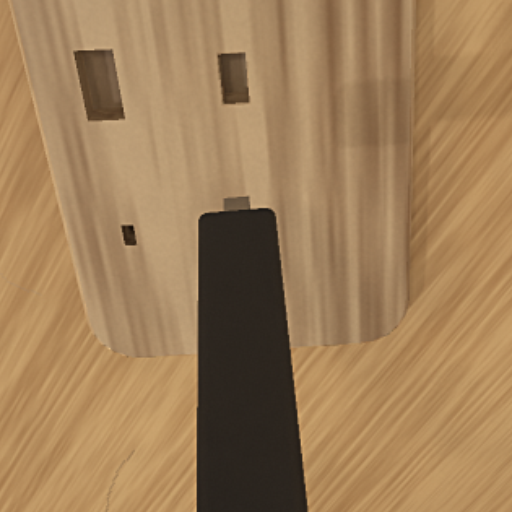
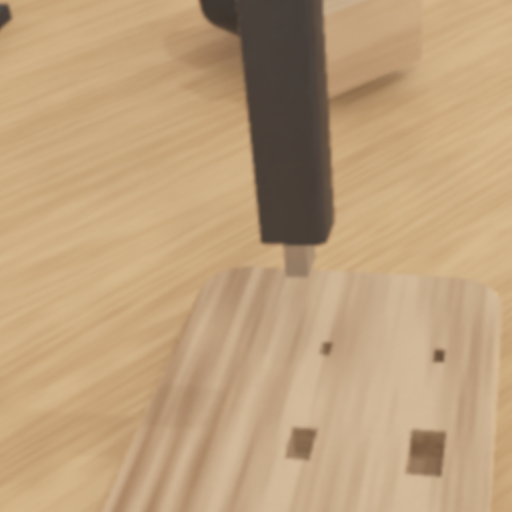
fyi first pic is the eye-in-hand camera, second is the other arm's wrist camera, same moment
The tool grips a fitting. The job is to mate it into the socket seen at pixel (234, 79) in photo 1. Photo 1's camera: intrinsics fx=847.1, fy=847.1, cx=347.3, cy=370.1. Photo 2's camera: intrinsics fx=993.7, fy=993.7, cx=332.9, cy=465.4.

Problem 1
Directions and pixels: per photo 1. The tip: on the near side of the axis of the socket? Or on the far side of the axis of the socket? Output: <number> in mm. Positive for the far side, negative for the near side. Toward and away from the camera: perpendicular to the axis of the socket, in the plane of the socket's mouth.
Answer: +9.6
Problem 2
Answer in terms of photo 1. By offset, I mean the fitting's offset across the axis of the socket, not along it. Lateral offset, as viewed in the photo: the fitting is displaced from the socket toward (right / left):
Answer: Right
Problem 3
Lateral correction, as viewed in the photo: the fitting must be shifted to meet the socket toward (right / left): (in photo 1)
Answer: Left
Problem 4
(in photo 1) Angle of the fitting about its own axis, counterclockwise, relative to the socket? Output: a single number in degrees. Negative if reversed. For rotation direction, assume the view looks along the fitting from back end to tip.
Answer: +1
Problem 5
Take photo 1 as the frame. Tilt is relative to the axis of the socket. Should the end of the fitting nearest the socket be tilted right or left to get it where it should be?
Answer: right
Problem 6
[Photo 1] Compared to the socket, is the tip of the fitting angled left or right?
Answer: Left.
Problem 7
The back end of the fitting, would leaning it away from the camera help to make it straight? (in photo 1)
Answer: No
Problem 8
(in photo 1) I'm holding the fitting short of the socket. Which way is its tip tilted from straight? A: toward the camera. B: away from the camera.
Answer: A
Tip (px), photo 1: x=239, y=218
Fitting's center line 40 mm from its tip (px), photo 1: x=251, y=458
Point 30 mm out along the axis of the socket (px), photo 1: x=227, y=161
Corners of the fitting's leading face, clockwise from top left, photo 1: x=223, y=197, x=249, y=194, x=254, y=238, x=229, y=240
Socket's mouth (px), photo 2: x=300, y=442
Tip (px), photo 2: x=301, y=267
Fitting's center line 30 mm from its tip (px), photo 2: x=283, y=42
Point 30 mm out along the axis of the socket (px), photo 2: x=286, y=272
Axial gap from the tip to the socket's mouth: 24.5 mm
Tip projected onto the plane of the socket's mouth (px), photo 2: x=310, y=400
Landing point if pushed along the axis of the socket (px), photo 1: x=242, y=145
